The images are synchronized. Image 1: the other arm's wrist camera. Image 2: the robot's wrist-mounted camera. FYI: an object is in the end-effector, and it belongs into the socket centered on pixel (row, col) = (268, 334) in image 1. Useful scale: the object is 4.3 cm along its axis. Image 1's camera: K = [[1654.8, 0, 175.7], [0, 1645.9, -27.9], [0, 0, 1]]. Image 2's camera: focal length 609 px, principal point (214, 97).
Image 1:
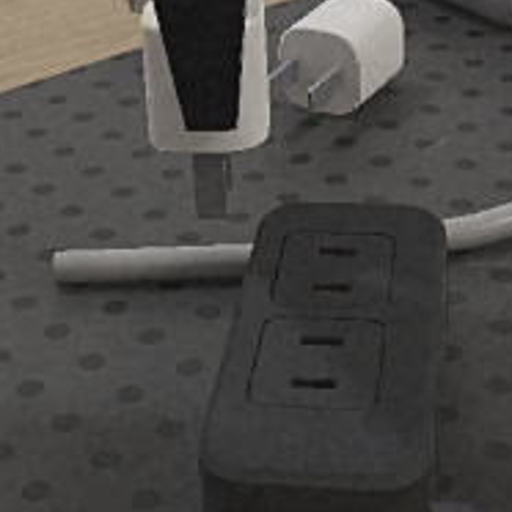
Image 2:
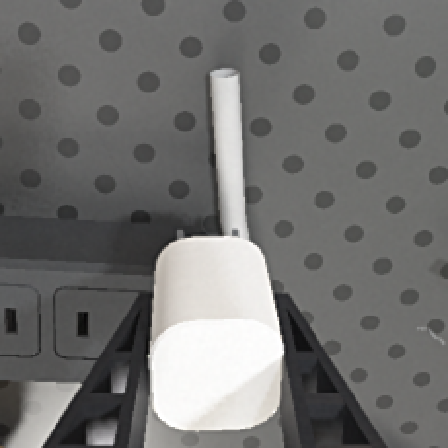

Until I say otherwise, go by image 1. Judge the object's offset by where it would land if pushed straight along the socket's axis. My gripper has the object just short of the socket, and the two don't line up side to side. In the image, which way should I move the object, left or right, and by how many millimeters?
Right, 23 mm

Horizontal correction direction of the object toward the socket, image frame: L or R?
R

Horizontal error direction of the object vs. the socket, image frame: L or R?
L

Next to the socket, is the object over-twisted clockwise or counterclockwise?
counterclockwise

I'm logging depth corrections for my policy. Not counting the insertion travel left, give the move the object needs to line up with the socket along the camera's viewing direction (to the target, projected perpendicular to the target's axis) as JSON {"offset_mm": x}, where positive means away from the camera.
{"offset_mm": -27}

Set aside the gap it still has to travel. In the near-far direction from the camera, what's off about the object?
It's too far from the camera.
